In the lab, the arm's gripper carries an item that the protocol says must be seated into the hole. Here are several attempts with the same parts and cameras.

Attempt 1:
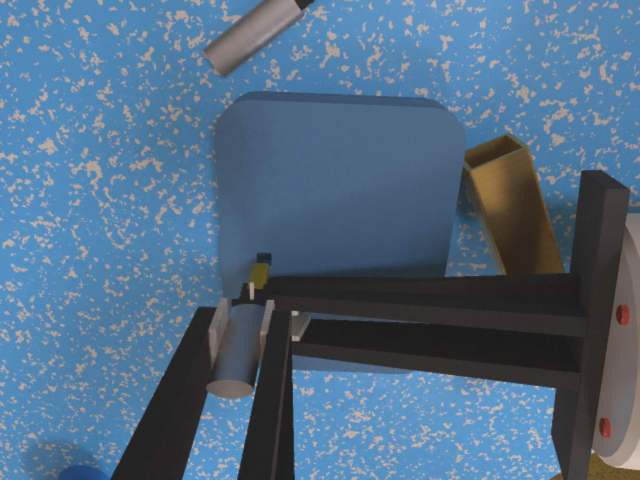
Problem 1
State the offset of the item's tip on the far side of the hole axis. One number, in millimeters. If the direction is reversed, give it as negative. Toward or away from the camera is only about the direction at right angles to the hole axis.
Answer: 0
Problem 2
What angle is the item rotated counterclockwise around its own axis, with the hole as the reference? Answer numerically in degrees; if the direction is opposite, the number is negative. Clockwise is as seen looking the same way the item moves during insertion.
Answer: 0.0
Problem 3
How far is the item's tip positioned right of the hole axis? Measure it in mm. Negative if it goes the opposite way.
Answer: 0
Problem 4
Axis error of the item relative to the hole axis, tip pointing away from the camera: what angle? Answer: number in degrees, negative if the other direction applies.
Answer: 0.0
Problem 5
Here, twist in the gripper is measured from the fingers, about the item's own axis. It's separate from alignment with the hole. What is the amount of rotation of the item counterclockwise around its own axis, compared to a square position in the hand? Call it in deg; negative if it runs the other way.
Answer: 0.0

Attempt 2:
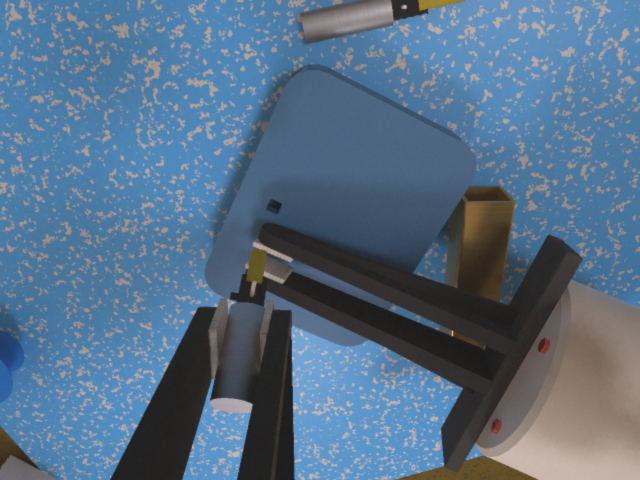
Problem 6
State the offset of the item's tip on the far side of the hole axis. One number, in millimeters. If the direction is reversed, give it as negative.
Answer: 3
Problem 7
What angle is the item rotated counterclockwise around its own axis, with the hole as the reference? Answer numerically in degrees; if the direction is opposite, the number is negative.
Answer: 13.4
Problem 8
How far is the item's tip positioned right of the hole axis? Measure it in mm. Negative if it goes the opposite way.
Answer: -1
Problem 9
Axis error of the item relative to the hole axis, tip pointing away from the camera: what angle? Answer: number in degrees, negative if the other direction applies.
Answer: -10.4
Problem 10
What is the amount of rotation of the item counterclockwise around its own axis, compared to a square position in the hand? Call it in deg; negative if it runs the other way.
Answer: -10.5

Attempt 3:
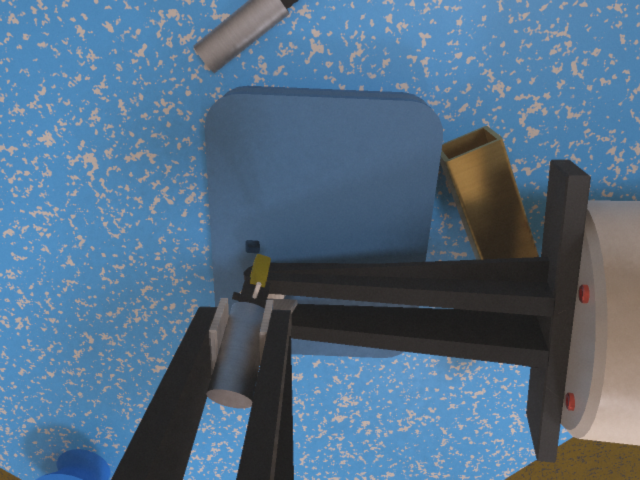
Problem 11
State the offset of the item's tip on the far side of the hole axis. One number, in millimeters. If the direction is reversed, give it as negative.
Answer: -5
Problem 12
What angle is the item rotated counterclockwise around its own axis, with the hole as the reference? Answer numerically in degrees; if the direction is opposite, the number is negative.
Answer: -17.0
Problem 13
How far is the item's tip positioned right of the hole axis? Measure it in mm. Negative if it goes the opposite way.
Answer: 5
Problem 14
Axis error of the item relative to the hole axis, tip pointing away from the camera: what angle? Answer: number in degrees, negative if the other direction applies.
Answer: -6.1
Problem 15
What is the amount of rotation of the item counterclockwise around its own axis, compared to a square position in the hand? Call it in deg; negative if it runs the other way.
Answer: -17.0

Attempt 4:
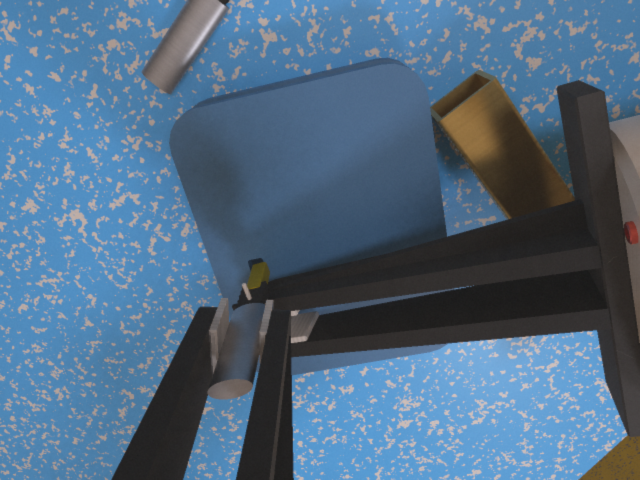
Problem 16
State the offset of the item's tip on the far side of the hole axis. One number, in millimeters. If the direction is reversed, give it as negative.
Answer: 0
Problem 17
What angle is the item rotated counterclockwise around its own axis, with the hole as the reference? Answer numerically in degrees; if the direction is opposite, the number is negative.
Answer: 3.6
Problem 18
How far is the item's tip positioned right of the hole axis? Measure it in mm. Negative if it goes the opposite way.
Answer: 2
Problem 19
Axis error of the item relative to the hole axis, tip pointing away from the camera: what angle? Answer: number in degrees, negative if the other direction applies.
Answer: 0.0
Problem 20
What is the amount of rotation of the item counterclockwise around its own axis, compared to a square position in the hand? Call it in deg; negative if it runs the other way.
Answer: 18.6

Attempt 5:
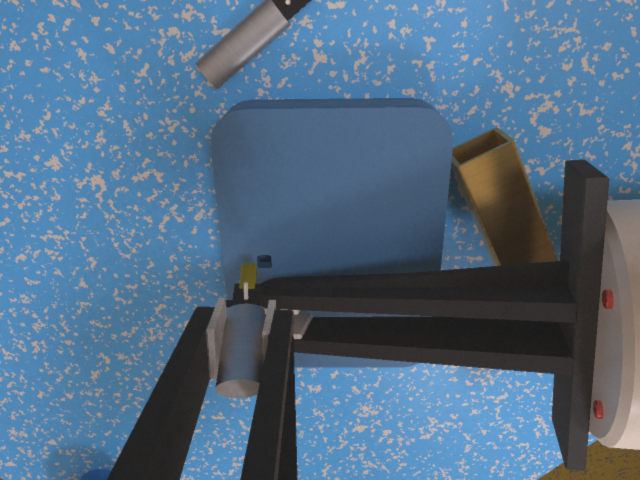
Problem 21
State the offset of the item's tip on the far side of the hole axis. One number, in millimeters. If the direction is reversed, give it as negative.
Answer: -3
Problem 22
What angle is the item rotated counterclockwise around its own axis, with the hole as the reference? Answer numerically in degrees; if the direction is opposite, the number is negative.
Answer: -3.0
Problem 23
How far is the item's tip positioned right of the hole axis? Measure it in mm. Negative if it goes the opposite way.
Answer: -4
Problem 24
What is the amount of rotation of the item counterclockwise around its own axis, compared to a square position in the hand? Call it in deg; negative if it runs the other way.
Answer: 0.0
